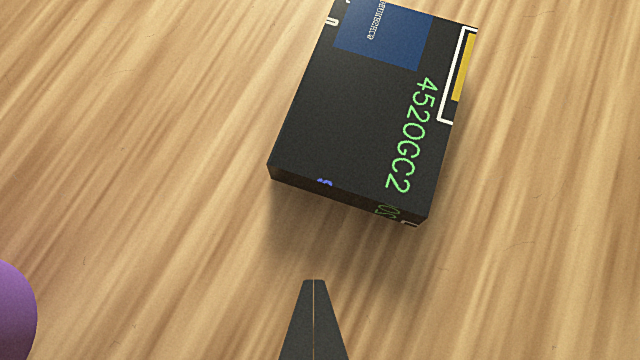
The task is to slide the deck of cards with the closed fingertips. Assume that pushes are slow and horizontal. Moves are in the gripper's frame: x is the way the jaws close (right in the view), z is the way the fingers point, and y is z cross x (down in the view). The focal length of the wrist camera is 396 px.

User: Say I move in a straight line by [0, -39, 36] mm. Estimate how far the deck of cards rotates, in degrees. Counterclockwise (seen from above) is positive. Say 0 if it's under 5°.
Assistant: -9
